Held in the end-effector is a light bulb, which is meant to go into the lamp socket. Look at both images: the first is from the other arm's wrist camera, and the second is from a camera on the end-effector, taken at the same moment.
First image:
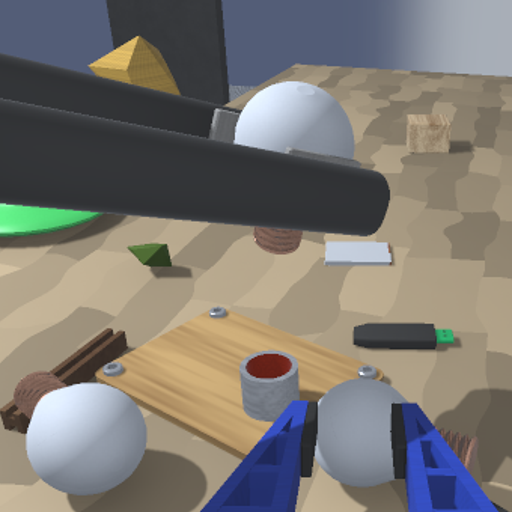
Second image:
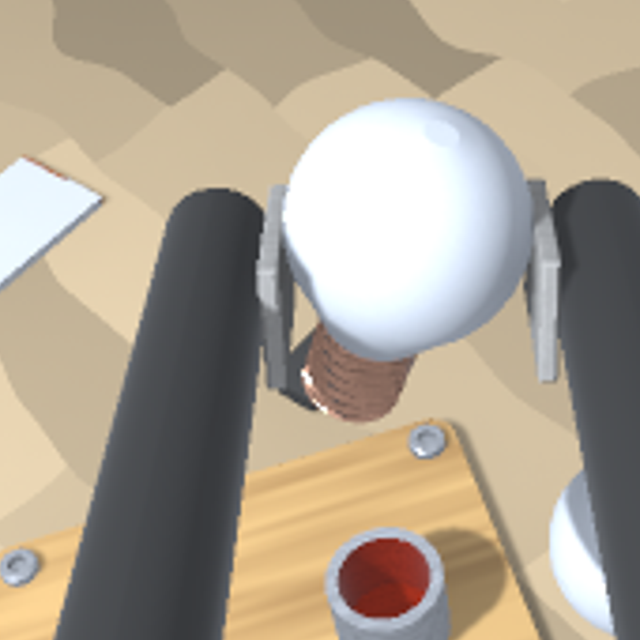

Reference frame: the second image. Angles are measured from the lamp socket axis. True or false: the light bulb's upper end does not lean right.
false
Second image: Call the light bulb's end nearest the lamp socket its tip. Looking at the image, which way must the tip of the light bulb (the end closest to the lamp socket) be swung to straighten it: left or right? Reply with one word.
right
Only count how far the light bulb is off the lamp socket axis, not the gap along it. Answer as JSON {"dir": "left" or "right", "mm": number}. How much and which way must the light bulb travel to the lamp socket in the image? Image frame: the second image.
{"dir": "left", "mm": 1.0}
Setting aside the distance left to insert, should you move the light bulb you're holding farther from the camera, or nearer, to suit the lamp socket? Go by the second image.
Nearer
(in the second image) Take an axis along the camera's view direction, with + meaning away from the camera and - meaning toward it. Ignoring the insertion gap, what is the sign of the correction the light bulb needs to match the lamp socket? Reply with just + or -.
-
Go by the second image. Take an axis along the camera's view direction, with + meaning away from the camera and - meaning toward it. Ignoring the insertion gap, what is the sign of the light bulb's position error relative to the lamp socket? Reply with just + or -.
+
